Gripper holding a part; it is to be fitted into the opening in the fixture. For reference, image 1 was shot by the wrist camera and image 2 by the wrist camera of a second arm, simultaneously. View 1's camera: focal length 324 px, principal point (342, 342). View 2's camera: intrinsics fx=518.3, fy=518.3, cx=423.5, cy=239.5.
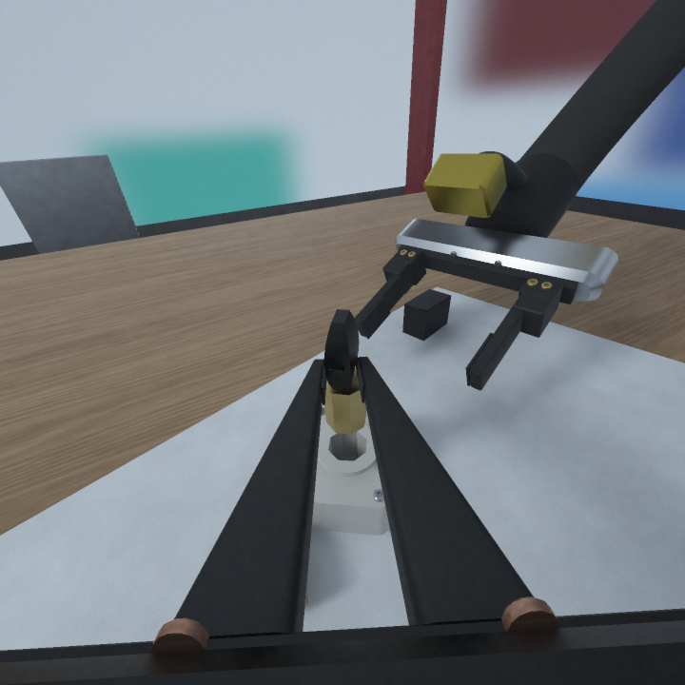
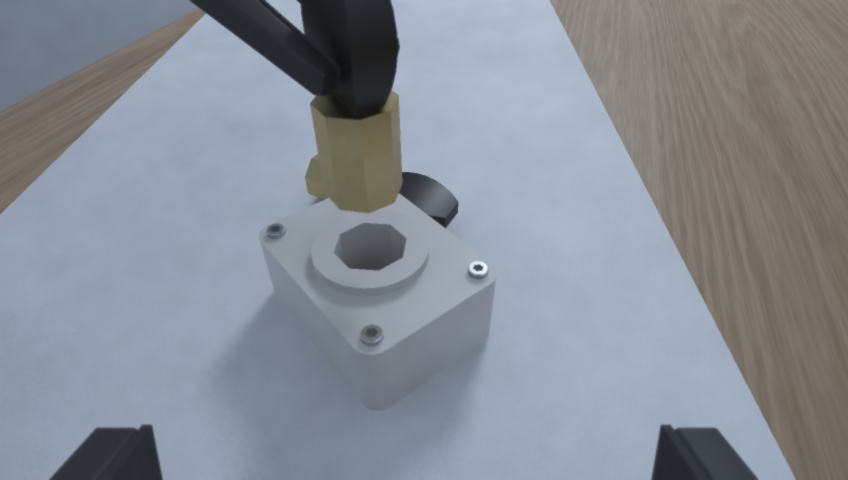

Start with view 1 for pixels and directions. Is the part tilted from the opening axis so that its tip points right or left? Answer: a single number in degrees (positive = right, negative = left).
0
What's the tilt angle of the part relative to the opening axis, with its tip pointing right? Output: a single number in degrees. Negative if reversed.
0
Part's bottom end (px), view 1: (346, 419)
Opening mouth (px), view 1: (347, 444)
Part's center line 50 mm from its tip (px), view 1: (341, 337)
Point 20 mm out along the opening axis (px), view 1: (346, 418)
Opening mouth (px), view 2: (370, 245)
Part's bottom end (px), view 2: (364, 191)
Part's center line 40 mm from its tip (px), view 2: (348, 40)
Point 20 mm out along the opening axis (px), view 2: (365, 189)
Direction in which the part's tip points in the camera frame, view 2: [0.01, 0.75, 0.66]
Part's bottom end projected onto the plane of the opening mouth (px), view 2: (369, 245)
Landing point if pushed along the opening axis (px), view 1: (348, 444)
